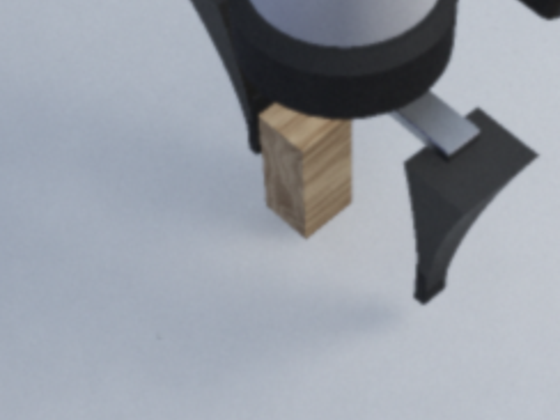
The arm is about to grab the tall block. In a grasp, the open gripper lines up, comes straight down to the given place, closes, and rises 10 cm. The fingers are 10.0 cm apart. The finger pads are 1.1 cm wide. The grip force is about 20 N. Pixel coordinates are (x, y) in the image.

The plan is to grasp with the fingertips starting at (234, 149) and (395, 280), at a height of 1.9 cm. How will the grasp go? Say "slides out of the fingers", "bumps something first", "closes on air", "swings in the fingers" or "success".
success
